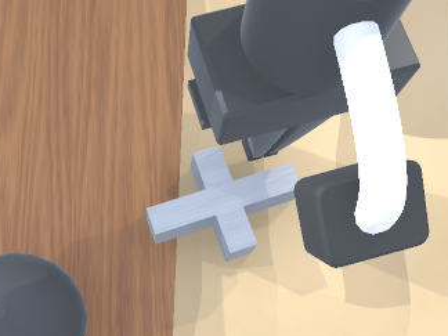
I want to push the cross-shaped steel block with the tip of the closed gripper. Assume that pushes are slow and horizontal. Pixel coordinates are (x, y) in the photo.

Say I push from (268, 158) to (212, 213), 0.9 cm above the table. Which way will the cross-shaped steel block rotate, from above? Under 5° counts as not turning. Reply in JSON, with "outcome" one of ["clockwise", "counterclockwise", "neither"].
{"outcome": "neither"}
